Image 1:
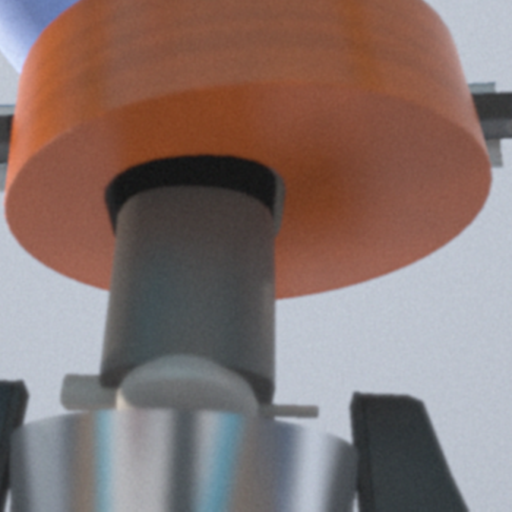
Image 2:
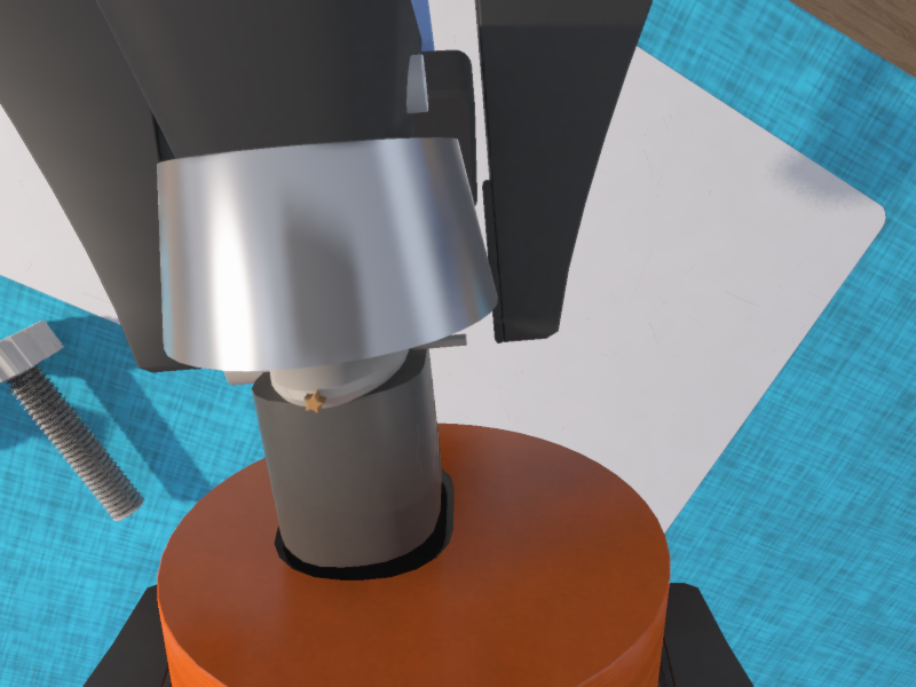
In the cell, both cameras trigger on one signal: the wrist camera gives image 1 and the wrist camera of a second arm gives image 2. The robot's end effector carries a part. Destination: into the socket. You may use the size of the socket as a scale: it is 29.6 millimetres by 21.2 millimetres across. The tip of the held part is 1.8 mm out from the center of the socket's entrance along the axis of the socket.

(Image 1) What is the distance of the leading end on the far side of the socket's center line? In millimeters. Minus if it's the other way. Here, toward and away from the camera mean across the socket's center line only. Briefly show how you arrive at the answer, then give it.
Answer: Image 1: leading end at (198, 233), socket at (196, 214)
Image 2: leading end at (369, 503), socket at (371, 507)
Let g be the gap along the axis, d the offset away from image 1's camera, and s the offset to the right in image 1
s ≈ 0.1 mm
In image 1 it looks 2.6 mm out along the axis: 0.9 g + 0.44 d = 2.6
In image 2 it looks 0.5 mm out along the axis: 0.86 g - 0.5 d - 0.09 s = 0.5
Solving: g = 1.8 mm, d = 2.1 mm
Answer: 2.1
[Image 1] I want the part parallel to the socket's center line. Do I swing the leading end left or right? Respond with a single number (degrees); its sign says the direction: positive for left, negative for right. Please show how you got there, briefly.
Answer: Leading end at (198, 233)
30 mm back along its center line: (183, 483)
If it were straight, that would be at (207, 483)
The difference has a component of 23.9 px left
At about 8.99 px/mm, that's 23.9 / 8.99 = 2.7 mm
Its back end leans asin(2.7 / 30) = 5° that way, so its leading end points right
Answer: 5
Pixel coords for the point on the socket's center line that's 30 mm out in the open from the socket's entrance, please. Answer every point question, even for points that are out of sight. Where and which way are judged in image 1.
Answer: (206, 461)
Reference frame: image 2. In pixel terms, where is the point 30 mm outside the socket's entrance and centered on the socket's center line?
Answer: (361, 297)
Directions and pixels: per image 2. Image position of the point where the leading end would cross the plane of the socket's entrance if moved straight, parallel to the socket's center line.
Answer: (369, 515)
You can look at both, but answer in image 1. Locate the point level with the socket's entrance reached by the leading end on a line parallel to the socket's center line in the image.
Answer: (197, 221)
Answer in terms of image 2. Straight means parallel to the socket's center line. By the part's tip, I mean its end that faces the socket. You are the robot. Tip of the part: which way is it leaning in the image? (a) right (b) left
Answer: a
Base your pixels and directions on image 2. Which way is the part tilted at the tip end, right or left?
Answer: Right
